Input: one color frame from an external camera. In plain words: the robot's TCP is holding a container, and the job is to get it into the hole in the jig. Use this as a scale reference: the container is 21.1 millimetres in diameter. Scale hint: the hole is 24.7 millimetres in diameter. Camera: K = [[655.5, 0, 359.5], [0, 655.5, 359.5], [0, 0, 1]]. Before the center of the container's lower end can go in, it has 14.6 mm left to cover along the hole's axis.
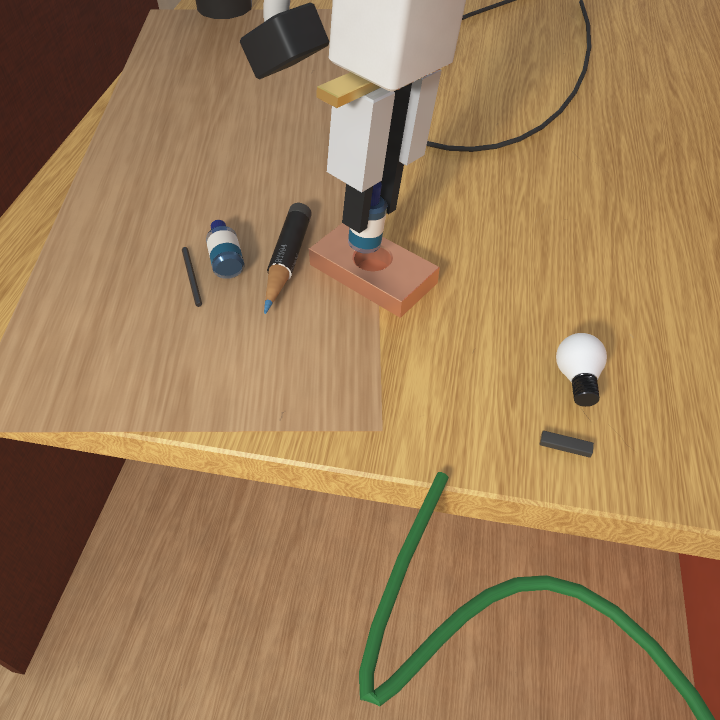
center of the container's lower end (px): (364, 244)
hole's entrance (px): (372, 257)
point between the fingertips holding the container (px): (369, 217)
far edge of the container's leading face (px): (364, 236)
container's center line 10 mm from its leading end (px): (365, 232)
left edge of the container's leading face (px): (350, 243)
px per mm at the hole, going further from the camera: 1.0
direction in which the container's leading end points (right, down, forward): [-0.11, 0.66, 0.75]
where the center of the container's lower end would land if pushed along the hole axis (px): (364, 261)
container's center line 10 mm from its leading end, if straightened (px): (364, 232)
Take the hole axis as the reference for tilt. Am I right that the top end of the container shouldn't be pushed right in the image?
Yes
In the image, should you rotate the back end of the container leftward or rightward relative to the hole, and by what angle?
Leftward, 6°
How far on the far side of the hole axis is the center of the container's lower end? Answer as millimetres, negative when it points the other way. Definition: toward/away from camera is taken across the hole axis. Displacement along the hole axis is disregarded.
-4.5
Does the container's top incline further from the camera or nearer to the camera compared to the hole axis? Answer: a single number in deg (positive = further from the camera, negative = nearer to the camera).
+3
